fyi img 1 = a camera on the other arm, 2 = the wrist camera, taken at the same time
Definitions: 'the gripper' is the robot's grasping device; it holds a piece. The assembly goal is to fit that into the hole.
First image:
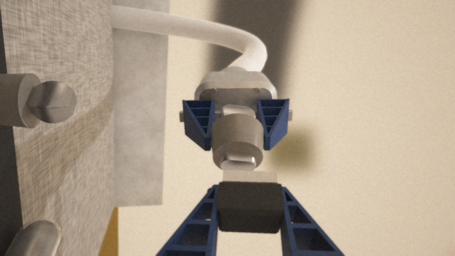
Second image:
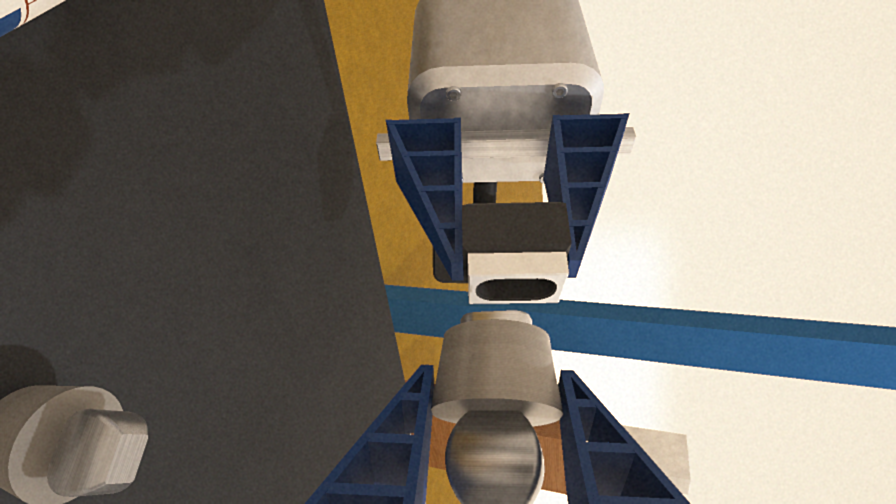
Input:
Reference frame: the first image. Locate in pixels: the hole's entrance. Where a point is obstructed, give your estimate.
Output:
(248, 180)

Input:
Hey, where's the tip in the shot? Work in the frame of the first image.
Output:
(238, 166)

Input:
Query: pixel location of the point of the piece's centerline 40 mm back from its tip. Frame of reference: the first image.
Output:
(236, 118)

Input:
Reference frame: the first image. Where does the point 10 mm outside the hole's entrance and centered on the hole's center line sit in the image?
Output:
(248, 165)

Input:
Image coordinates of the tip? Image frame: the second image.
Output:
(495, 318)

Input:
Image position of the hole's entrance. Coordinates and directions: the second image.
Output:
(515, 290)

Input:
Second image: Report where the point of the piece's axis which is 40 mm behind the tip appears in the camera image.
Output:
(495, 475)

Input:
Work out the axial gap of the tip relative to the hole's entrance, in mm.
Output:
8.0 mm

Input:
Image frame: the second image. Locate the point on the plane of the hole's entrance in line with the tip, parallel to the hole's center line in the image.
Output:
(494, 292)

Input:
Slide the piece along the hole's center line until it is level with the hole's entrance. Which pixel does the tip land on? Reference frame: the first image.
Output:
(237, 178)

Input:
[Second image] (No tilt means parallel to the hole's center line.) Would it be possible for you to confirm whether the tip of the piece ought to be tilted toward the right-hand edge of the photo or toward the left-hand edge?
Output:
It ought to be tilted toward the left-hand edge.

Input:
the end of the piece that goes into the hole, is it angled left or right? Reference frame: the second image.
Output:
right

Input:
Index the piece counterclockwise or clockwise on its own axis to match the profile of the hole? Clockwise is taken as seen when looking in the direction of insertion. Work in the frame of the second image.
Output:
Clockwise

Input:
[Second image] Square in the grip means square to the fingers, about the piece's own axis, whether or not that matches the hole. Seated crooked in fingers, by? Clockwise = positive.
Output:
-10°

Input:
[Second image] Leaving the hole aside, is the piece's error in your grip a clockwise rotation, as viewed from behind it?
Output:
No
